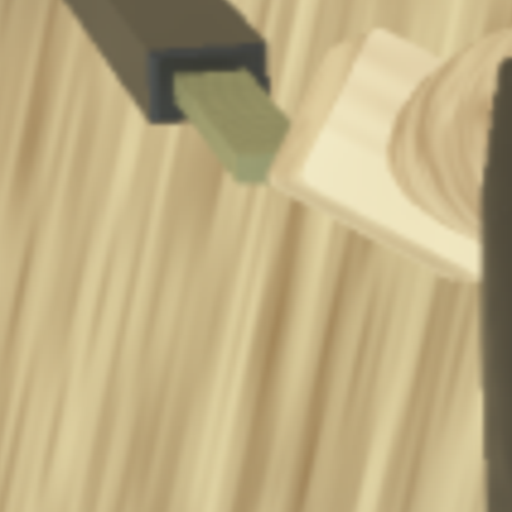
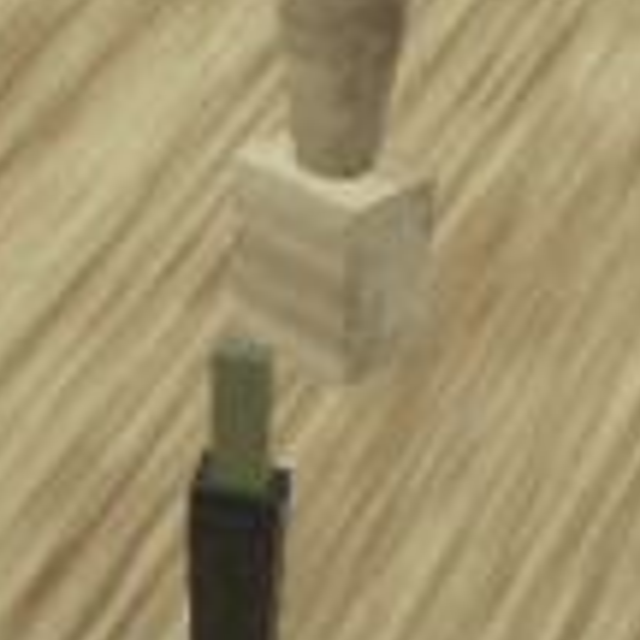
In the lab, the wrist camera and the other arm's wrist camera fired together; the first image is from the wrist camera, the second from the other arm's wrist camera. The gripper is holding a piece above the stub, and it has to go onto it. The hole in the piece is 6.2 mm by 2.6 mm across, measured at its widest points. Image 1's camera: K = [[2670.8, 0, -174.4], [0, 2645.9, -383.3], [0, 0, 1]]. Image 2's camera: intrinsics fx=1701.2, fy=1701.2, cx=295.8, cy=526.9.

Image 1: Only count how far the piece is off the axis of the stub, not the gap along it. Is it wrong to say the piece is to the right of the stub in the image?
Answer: No

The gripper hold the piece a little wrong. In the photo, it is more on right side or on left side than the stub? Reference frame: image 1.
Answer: Right side

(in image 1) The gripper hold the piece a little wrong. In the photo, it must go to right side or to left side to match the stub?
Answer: Left side

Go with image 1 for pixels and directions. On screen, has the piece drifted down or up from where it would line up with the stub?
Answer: Up

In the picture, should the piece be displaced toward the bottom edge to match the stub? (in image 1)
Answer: Yes

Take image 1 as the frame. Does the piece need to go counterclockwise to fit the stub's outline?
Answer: Yes

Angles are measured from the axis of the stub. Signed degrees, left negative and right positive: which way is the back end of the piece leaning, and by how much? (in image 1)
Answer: -6°

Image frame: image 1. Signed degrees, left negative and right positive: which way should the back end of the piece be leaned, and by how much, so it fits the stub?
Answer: +6°

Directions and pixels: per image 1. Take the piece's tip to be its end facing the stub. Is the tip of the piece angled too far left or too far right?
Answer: Too far right

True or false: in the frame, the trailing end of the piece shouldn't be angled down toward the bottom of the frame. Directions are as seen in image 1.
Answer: False

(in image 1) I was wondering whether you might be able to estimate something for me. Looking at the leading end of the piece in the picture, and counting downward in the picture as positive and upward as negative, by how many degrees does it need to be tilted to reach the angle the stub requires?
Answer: -18°
